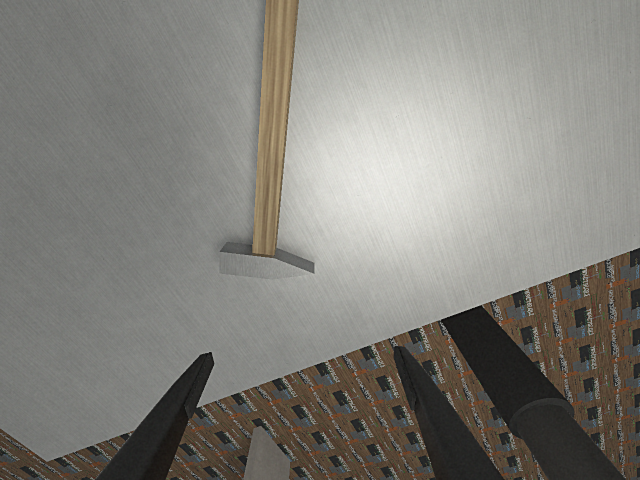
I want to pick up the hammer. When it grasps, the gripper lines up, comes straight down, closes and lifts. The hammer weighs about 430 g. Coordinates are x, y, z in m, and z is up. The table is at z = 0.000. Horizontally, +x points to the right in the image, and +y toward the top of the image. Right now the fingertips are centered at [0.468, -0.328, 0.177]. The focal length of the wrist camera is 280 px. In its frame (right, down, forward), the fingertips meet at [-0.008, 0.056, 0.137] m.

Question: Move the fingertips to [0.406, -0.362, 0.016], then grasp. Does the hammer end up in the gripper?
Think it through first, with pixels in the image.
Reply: Open fingertips: [210, 265] and [293, 262]
Their height above the table: 0.016 m
Way in: a finger hits the hammer at [293, 265].
Answer: No

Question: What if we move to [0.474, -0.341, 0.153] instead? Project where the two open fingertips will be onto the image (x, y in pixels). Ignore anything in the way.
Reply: [239, 342] and [389, 337]

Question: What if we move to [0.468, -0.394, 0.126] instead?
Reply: [249, 372] and [367, 368]
